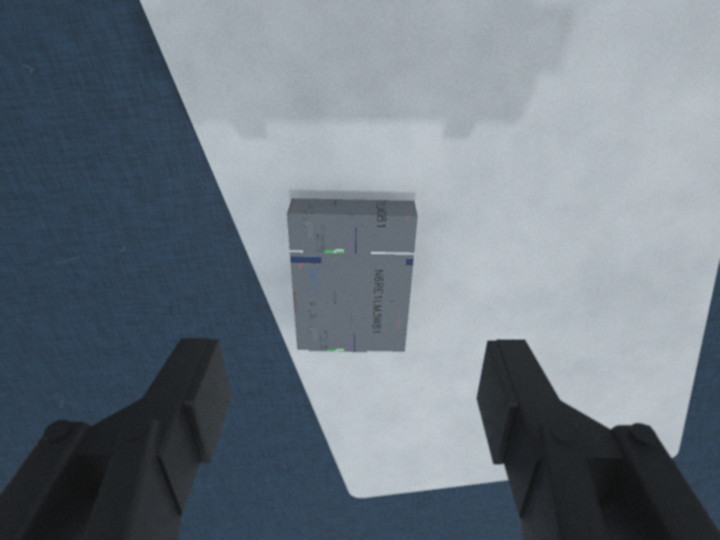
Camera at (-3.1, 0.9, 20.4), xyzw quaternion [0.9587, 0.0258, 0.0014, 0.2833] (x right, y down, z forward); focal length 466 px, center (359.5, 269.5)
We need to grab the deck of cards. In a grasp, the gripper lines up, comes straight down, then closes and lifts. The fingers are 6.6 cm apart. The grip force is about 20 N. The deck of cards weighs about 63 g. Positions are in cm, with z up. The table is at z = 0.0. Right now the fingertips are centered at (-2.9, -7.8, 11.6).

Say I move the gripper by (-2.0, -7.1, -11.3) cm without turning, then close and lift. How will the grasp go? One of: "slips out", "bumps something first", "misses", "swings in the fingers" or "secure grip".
bumps something first

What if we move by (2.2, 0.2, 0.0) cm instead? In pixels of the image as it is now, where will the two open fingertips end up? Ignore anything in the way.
(309, 365) and (566, 366)

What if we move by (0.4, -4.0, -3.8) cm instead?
(273, 373) and (449, 374)

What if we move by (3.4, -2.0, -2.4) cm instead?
(354, 363) and (556, 364)

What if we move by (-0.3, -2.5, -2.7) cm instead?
(244, 364) and (440, 365)
